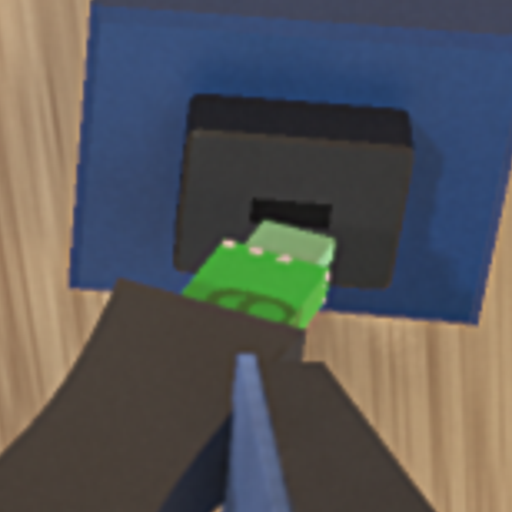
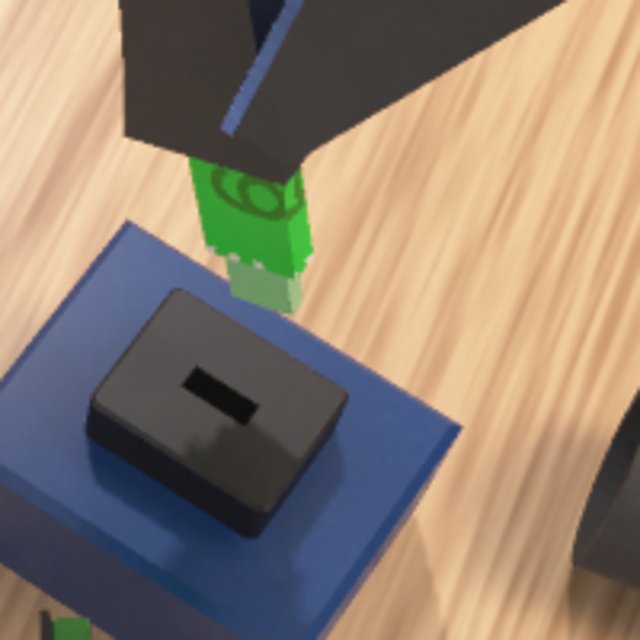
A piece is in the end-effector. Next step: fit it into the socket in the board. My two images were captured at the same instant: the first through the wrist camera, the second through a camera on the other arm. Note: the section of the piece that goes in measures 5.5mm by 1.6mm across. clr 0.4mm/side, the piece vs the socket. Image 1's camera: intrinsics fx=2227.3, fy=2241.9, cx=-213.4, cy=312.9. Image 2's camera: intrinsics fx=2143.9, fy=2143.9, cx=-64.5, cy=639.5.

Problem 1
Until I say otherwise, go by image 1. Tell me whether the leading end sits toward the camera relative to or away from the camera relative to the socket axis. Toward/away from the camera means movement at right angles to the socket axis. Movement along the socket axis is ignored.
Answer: Toward
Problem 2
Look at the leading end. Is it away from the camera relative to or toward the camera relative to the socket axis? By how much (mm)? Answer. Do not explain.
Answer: Toward, 4.2 mm
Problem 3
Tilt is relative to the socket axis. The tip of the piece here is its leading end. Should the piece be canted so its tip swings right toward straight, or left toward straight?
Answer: Left
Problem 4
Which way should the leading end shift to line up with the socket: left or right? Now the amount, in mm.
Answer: Left, 0.6 mm
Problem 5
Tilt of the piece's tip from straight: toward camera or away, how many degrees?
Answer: Away, 6.3°
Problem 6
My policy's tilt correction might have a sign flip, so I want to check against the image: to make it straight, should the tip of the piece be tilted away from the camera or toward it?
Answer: The tip should be tilted toward the camera.
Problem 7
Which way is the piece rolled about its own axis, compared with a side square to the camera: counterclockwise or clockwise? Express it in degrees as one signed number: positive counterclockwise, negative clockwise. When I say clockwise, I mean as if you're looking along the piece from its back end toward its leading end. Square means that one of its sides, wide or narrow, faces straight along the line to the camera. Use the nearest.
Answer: 25.7
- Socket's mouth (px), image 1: [290, 213]
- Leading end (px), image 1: [298, 238]
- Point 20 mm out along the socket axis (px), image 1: [293, 363]
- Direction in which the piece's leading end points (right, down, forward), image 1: [0.51, -0.46, 0.73]
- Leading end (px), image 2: [267, 299]
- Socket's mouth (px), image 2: [220, 396]
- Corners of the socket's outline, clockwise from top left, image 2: [196, 365], [260, 405], [244, 426], [180, 386]
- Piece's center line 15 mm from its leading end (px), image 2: [243, 159]
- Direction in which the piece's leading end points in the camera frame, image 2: [0.24, 0.55, 0.80]
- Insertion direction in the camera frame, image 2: [-0.02, 0.34, 0.94]
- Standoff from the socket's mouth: 10.0 mm
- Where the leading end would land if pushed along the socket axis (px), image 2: [247, 358]
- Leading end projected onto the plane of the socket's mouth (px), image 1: [296, 168]
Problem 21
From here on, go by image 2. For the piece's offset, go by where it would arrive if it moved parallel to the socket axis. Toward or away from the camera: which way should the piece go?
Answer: Toward the camera
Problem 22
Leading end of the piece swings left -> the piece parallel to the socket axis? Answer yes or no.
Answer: Yes
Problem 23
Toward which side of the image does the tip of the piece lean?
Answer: Right
